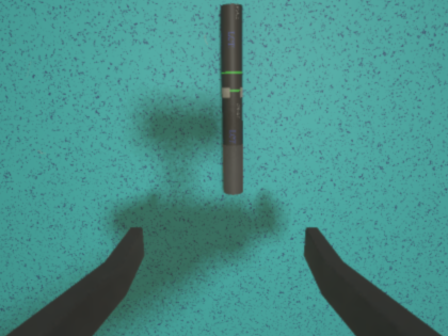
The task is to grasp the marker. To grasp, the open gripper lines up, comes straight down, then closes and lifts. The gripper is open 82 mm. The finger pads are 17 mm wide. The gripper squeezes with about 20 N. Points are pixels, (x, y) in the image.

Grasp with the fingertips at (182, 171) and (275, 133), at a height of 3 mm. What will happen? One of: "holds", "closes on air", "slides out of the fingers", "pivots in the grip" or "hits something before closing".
holds
